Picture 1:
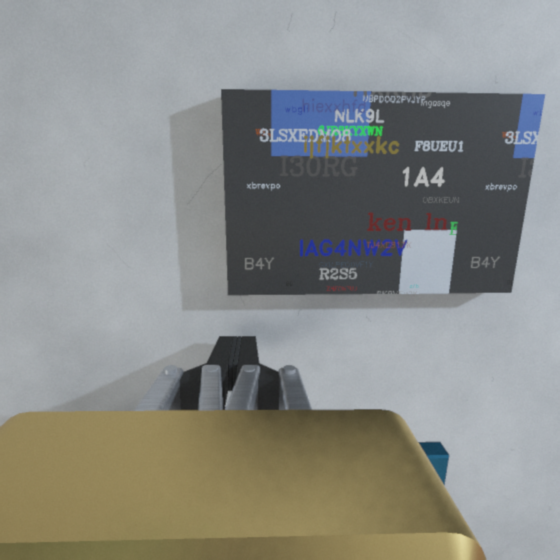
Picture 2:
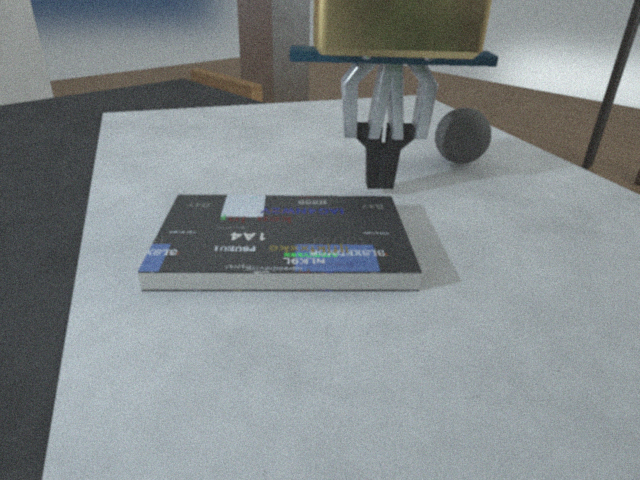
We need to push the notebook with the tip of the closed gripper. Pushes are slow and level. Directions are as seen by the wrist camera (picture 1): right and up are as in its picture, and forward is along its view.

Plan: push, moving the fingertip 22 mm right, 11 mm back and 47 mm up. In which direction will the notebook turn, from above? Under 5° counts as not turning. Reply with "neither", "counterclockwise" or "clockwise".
clockwise
